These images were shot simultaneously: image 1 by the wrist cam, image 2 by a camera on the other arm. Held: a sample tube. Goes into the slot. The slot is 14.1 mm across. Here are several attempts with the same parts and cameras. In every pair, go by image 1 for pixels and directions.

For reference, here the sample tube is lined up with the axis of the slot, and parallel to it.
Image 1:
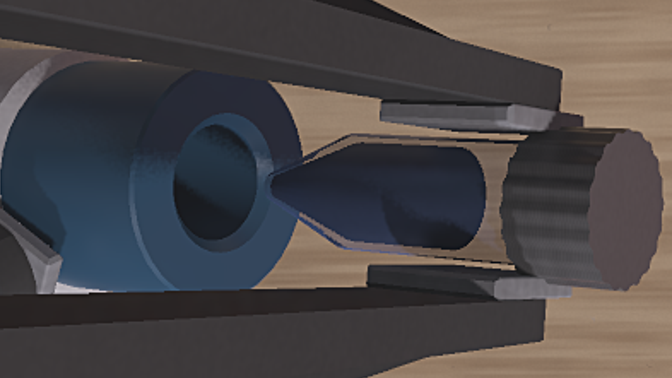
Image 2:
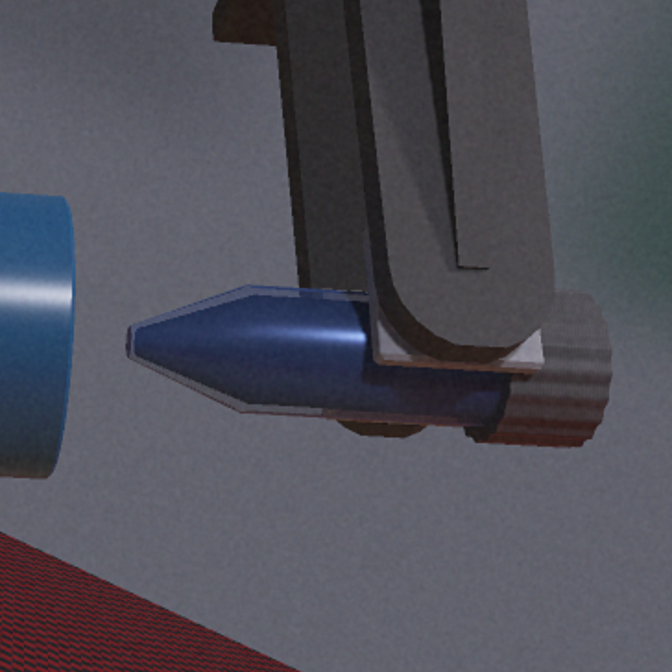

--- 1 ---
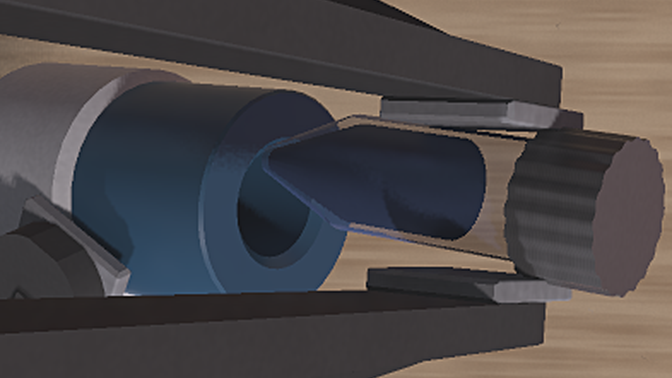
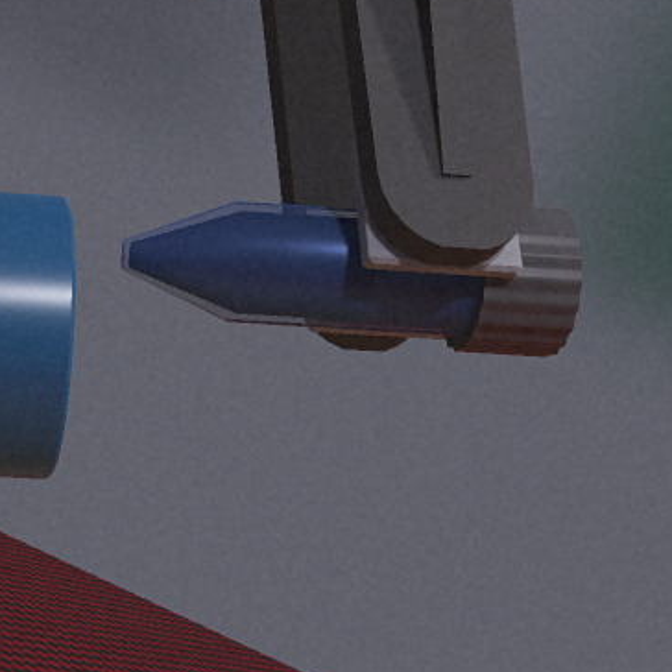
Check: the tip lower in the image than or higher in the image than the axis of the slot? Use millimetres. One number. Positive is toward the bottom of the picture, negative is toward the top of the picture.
-5.2

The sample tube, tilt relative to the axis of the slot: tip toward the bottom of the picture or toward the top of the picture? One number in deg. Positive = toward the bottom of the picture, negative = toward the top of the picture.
-3

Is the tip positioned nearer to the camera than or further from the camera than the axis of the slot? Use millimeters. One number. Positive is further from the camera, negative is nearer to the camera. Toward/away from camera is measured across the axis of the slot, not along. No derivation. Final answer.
-12.5
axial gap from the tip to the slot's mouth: 8.1 mm

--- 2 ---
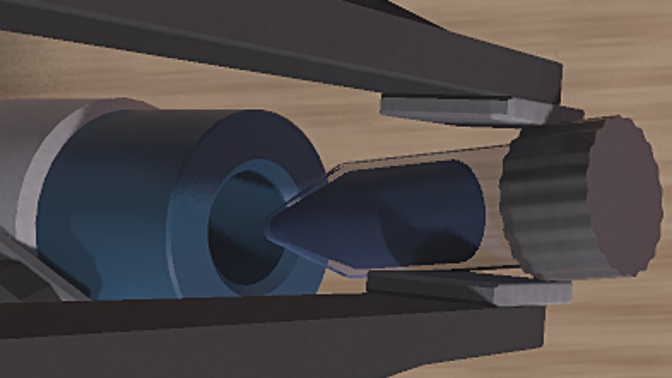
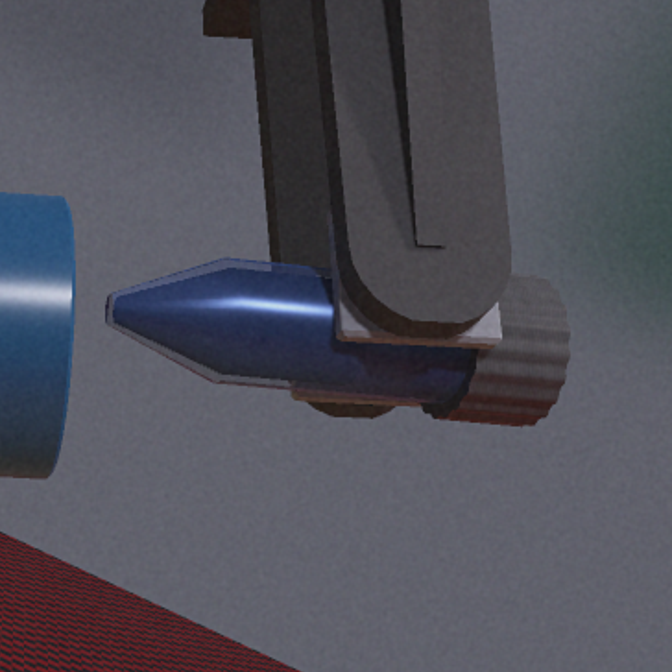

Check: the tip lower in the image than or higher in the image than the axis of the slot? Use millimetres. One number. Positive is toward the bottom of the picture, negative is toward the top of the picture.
-0.2

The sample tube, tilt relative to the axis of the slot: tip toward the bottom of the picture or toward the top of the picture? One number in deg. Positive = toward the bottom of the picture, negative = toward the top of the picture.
+6

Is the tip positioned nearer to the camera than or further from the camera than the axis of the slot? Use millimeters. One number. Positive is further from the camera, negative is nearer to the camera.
-3.6
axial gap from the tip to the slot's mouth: 5.6 mm

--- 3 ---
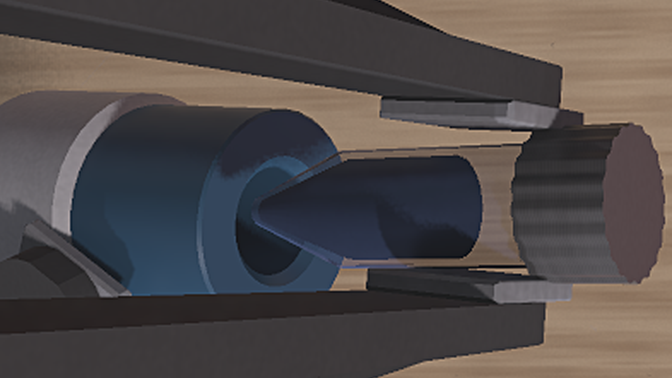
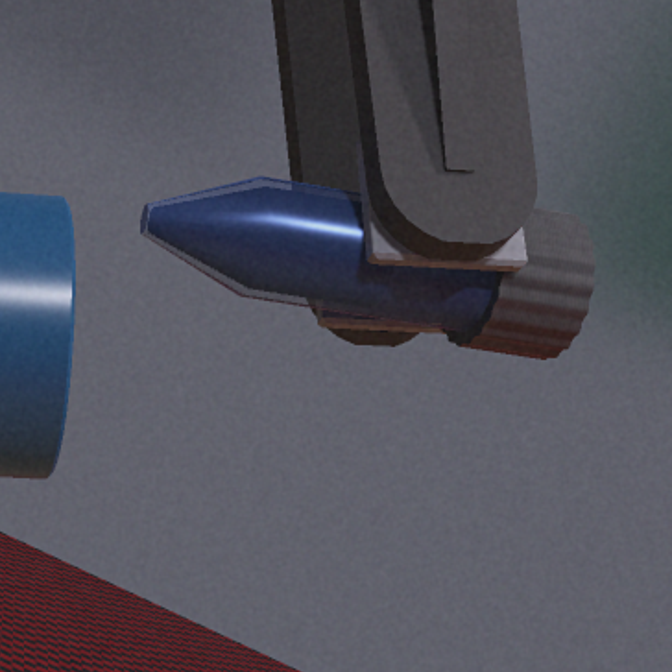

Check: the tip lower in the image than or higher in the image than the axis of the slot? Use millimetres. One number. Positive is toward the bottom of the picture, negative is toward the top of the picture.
-1.0

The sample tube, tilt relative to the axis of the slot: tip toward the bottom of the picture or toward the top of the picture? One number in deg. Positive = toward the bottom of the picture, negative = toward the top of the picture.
+5

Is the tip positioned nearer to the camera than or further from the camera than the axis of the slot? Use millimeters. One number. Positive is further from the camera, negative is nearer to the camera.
-14.9
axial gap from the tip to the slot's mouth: 9.7 mm

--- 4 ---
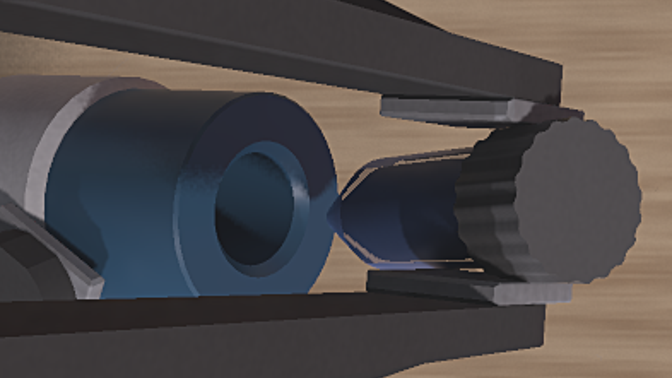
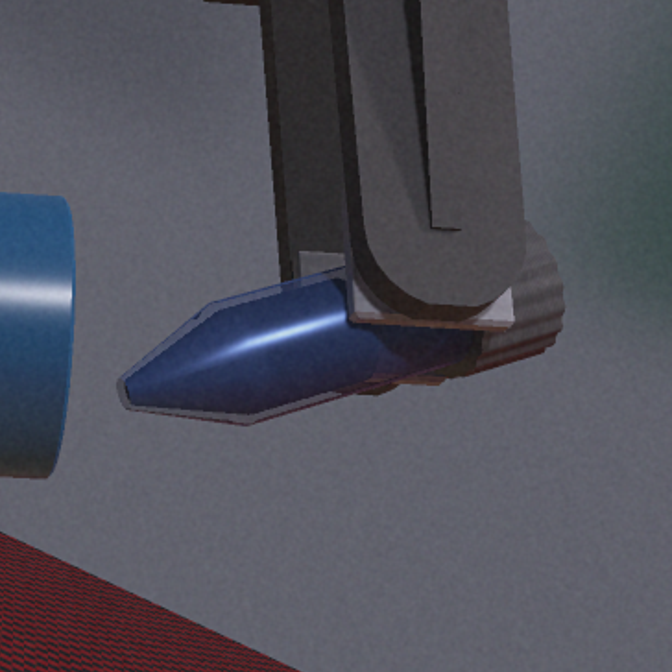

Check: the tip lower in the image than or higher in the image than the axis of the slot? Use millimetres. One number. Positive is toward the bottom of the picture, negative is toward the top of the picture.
+0.3

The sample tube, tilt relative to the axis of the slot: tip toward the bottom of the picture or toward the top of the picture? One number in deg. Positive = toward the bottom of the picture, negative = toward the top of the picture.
+4

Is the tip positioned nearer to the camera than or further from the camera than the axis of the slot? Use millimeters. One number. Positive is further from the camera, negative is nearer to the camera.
+5.8
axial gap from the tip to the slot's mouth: 6.9 mm
